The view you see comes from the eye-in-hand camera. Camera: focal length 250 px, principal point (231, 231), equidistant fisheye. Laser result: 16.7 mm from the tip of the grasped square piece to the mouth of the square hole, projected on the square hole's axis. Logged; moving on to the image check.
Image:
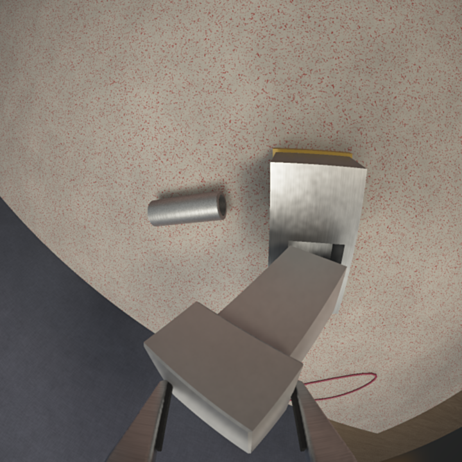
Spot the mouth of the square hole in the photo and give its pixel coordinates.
(313, 267)
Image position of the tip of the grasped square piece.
(313, 278)
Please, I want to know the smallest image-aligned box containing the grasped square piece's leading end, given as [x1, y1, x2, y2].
[287, 246, 346, 308]
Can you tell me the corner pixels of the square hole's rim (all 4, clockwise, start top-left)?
(288, 240), (344, 244), (335, 290), (284, 286)
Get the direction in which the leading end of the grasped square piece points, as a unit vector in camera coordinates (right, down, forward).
[0.64, -0.43, 0.64]
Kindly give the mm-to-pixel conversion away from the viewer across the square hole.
1.1
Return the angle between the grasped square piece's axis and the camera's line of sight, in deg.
44.0
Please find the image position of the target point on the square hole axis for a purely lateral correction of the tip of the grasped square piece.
(314, 280)
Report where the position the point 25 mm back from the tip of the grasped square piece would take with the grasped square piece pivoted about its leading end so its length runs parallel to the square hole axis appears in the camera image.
(315, 303)
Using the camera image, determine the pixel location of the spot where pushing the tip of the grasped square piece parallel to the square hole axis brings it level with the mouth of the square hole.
(312, 265)
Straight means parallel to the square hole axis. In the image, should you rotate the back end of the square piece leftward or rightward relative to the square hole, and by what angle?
Rightward, 27.3°
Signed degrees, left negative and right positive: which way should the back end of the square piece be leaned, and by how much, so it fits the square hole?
+27.3°
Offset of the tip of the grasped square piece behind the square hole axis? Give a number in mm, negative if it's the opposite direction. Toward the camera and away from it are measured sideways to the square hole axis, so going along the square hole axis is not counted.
-1.6
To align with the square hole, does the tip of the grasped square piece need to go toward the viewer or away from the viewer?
Away
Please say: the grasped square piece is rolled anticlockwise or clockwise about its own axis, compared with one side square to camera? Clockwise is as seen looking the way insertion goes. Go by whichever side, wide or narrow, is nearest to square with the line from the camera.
Anticlockwise
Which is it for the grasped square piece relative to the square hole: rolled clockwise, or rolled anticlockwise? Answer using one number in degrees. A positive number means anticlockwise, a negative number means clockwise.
-1.7
